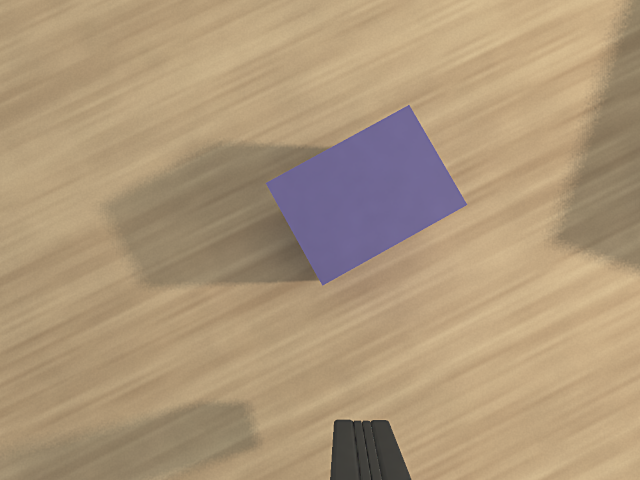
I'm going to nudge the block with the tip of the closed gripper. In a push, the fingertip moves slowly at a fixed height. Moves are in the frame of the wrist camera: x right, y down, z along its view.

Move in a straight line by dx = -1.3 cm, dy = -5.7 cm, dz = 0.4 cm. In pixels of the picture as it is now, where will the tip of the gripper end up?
(317, 257)

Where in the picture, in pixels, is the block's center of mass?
(358, 205)

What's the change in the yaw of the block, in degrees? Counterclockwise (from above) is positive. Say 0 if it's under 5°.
-20

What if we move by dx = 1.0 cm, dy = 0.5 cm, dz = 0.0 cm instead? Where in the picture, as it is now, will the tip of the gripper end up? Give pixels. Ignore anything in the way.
(393, 460)

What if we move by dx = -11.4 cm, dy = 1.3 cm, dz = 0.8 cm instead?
(3, 474)

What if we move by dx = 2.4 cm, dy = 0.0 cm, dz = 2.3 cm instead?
(422, 414)

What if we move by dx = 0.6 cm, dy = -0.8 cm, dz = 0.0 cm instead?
(379, 418)
